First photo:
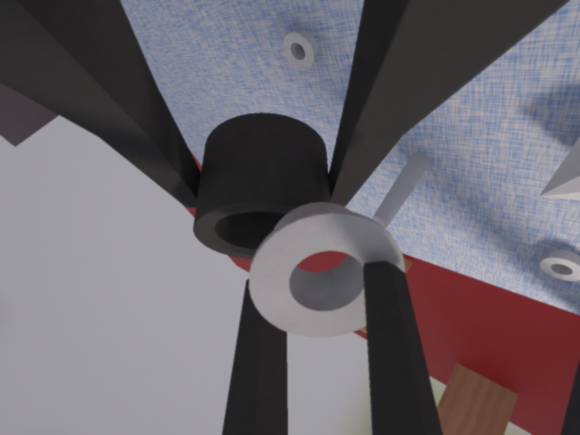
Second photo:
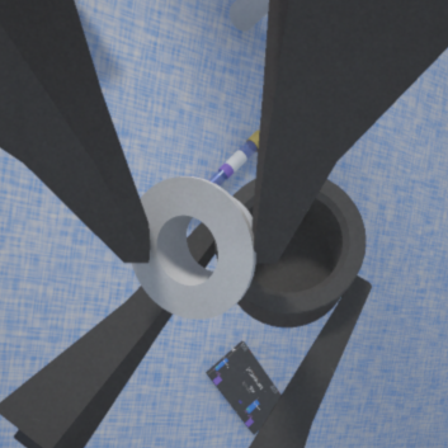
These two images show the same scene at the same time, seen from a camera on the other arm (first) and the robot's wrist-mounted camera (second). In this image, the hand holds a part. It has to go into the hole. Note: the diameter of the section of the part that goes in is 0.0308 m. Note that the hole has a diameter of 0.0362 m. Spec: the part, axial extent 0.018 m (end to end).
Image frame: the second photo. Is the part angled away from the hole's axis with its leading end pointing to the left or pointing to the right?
Right
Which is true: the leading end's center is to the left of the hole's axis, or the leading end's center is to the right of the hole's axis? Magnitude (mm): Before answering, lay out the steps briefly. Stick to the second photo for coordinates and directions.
Leading end at [214, 240], hole at [289, 239]
Gap along the axis ≈ 10.2 mm
Pushed straight in, it lands at [217, 249]
Its miss has a component of 72.0 px to the left
Scale that way ≈ 2.95 px/mm
Offset = 72.0 / 2.95 = 24.4 mm
=> Left, 24.4 mm
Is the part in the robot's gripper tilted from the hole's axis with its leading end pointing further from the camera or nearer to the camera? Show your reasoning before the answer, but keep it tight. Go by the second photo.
Leading end at [214, 240]
10 mm back along its center line: [199, 246]
If it were straight, that would be at [209, 229]
The difference has a component of 12.7 px nearer to the camera
At about 3.16 px/mm, that's 12.7 / 3.16 = 4.0 mm
Its back end leans asin(4.0 / 10) = 24° that way, so its leading end points further from the camera
=> Further
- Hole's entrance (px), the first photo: [263, 237]
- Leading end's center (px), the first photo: [318, 246]
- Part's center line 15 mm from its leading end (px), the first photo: [325, 276]
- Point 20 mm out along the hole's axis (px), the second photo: [291, 217]
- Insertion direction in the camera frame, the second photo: [0.11, 0.20, 0.97]
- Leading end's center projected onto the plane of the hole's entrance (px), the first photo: [317, 217]
